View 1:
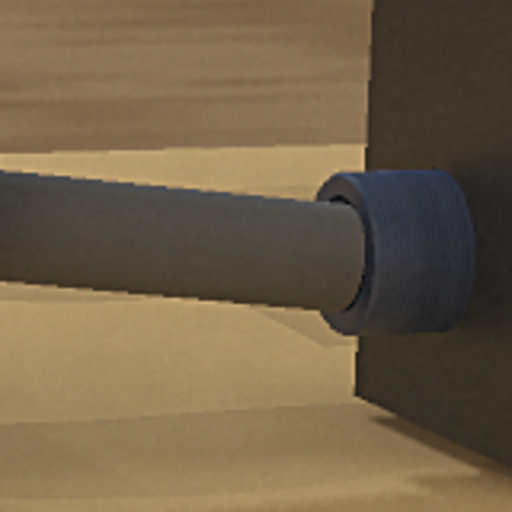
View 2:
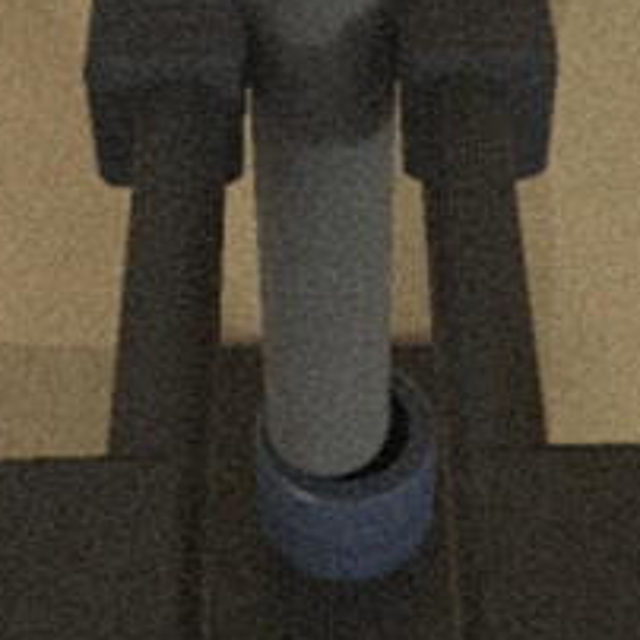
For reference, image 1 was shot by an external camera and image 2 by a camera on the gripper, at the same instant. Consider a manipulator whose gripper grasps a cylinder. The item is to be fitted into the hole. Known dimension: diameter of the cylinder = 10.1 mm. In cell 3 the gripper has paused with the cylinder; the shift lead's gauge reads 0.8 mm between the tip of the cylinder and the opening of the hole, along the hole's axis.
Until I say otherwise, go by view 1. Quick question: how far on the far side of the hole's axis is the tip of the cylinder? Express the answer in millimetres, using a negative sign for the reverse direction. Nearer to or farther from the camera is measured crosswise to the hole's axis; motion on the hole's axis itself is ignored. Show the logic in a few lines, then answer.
View 1: tip at [339, 258], hole at [339, 253]
View 2: tip at [327, 419], hole at [346, 426]
Let g be the gap along the axis, d the offset away from view 1's camera, and s the offset downward in view 1
s ≈ 0.4 mm
In view 1 it looks 0.0 mm out along the axis: 0.9 g + 0.43 d = 0.0
In view 2 it looks -1.5 mm across the axis (right is positive): 0.98 d - 0.21 s = -1.5
Solving: g = 0.7 mm, d = -1.4 mm
Final answer: -1.4
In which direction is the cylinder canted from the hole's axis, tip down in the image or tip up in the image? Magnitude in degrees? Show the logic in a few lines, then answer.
Tip at [339, 258]
30 mm back along its center line: [43, 230]
If it were straight, that would be at [38, 268]
The difference has a component of 38.0 px up in the image
At about 10.98 px/mm, that's 38.0 / 10.98 = 3.5 mm
Its back end leans asin(3.5 / 30) = 7° that way, so its tip points down in the image
Final answer: 7 degrees down
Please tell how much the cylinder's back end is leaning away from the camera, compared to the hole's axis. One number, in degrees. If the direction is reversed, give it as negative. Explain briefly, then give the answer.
If it were straight, the cylinder would be seen about 64° from end-on
It's seen about 63° from end-on
Its back end leans 64 - 63 = 1° toward the camera, so its tip points away from the camera
Final answer: -1
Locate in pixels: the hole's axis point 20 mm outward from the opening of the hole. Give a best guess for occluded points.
[141, 260]
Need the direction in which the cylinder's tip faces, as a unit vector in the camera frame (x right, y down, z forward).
[0.95, 0.09, 0.31]
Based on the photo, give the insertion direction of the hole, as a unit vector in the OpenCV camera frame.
[0.96, -0.02, 0.28]
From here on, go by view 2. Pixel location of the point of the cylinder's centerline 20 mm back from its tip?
[325, 276]
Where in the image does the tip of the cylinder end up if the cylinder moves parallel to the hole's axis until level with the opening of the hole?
[327, 425]
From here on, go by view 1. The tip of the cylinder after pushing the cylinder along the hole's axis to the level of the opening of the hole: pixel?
[346, 257]
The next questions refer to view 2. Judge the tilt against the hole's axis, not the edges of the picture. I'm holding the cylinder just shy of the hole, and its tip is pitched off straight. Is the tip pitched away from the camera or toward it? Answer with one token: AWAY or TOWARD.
AWAY
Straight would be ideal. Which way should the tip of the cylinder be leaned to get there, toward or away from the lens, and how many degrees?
Toward the lens, 7°
